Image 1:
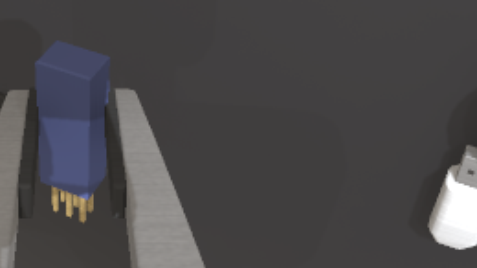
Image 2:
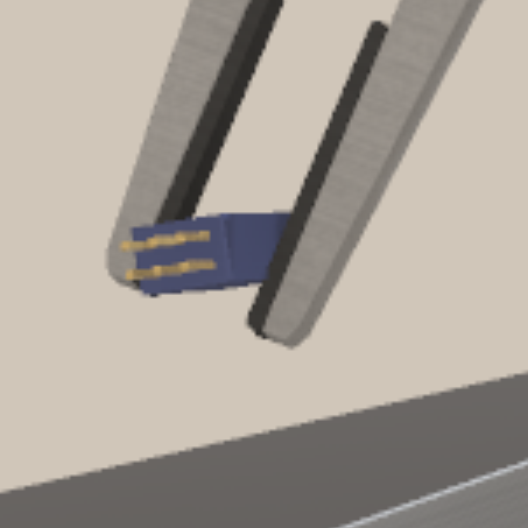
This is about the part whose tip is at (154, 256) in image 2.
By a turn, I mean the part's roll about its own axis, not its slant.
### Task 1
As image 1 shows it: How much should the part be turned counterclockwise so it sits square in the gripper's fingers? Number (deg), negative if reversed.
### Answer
28
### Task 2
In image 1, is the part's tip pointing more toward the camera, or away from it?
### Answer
away
